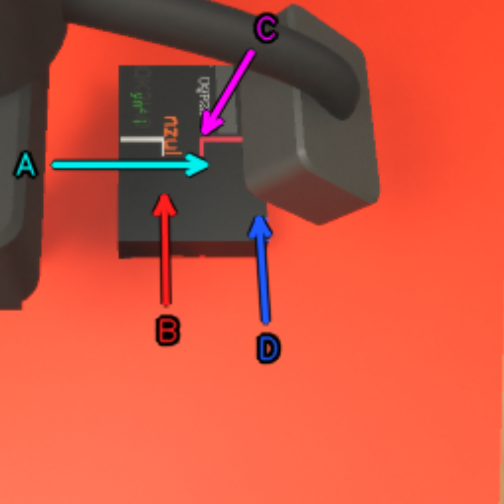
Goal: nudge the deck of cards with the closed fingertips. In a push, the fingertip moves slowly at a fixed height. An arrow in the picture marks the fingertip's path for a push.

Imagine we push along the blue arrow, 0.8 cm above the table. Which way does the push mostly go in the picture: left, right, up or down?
up

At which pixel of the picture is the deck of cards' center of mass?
(189, 159)

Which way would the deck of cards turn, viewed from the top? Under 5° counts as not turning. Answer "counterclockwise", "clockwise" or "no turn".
counterclockwise
